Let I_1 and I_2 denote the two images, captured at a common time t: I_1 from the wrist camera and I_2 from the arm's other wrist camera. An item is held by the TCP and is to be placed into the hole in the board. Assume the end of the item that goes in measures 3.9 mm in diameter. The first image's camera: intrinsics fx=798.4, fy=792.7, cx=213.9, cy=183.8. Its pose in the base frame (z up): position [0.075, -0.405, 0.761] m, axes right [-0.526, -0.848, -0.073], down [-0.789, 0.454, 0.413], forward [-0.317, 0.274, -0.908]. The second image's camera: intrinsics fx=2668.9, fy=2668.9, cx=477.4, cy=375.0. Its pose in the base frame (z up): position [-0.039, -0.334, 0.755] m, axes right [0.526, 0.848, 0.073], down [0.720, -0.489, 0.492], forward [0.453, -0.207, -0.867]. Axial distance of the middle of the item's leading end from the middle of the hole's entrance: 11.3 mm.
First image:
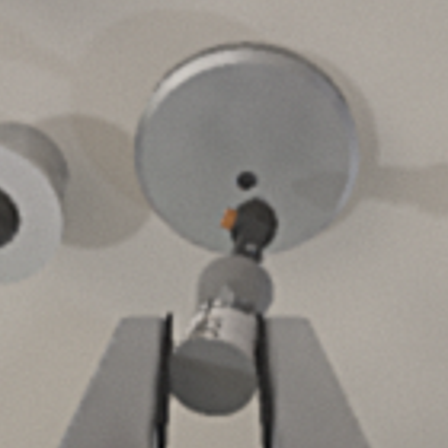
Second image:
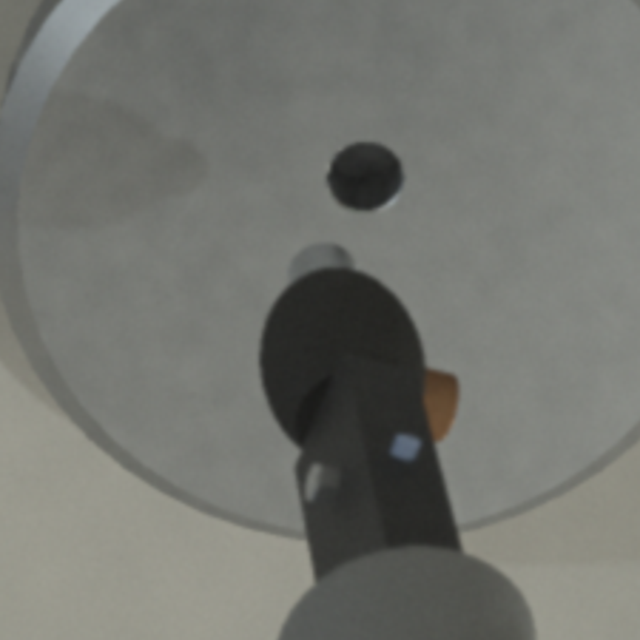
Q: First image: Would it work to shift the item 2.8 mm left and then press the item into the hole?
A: No. Swing the item's back end 5° right and 3° away from the camera, pivoting on its leading end. Then make that move, and guide it straight in.

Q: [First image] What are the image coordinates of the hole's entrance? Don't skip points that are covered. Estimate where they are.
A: [247, 181]

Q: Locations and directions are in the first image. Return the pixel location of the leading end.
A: [259, 204]

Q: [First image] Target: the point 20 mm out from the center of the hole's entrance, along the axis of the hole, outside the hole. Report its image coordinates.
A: [243, 226]

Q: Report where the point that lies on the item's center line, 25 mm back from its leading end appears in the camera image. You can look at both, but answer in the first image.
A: [242, 263]

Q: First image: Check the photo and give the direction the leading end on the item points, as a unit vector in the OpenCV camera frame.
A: [0.16, -0.36, 0.92]

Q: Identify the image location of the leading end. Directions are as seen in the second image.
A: [321, 271]

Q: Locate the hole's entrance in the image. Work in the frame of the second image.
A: [364, 178]

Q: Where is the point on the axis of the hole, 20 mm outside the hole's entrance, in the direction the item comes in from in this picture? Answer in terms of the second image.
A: [378, 341]

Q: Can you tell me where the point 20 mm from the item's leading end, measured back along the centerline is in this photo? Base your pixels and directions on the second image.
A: [367, 476]

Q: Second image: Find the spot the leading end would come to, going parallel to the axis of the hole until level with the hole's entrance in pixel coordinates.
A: [317, 183]

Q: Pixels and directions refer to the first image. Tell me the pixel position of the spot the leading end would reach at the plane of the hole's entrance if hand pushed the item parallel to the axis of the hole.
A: [260, 180]
